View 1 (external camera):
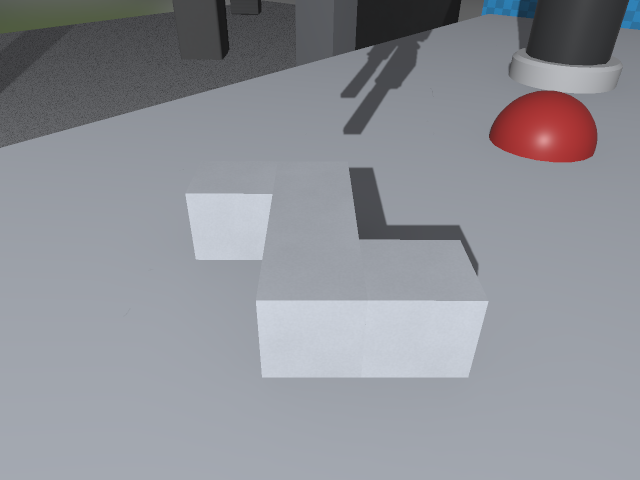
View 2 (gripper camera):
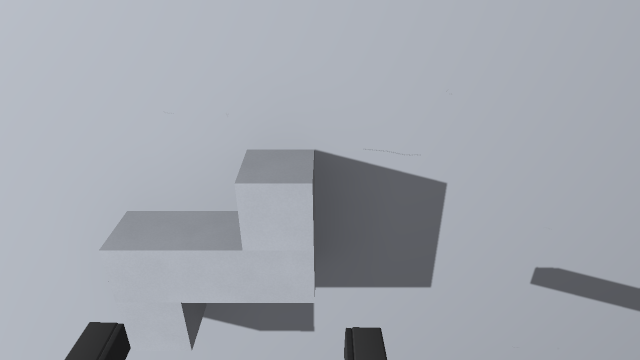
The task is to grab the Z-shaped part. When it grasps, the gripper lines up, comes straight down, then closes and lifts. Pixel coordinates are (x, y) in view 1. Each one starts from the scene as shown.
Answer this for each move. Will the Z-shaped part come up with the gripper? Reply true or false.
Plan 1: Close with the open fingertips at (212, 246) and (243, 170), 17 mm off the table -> true
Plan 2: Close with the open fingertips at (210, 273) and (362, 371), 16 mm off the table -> false
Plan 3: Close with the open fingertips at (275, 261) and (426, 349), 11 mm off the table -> false
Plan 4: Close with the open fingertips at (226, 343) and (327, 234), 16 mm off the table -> false
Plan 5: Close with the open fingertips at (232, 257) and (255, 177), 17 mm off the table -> true
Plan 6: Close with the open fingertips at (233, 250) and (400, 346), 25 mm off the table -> false
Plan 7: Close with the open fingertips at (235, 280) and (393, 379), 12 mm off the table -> false
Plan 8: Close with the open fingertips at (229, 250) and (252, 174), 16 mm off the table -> true
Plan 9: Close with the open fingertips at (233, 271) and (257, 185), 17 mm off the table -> true
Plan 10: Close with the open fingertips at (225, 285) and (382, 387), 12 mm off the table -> false
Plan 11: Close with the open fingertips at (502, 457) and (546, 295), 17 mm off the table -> false
